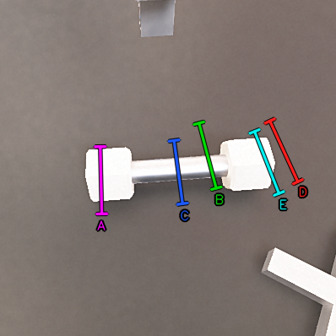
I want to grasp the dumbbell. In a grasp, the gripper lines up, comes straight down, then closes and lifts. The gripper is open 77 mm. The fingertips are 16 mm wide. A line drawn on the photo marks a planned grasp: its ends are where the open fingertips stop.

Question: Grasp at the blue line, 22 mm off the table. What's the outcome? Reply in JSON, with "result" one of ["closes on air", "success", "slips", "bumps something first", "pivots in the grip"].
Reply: {"result": "success"}
